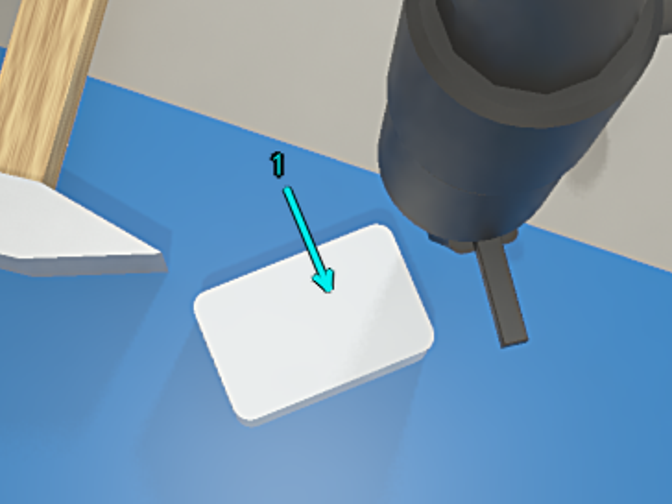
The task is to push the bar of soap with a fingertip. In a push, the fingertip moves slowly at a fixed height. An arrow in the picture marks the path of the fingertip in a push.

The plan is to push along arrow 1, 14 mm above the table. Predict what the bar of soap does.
It slides, and turns clockwise by about 15° (seen from above).
